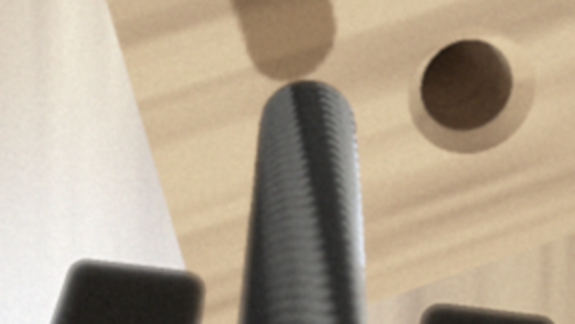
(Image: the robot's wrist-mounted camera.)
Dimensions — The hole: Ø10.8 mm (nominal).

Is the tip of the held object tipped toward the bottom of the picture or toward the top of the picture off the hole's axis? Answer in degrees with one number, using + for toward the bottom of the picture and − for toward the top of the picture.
-2
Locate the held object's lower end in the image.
(307, 123)
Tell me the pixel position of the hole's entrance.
(472, 91)
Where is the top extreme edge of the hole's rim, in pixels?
(473, 44)
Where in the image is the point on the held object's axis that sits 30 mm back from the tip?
(303, 265)
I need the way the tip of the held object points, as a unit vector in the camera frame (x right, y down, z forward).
[0.00, -0.21, 0.98]
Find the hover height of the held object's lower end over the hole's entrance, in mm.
8.8 mm
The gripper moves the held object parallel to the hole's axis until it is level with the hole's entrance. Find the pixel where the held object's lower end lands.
(291, 93)
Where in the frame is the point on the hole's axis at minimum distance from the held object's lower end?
(497, 119)
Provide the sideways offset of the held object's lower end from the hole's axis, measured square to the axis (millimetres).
20.3 mm
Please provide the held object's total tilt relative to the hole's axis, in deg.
12°
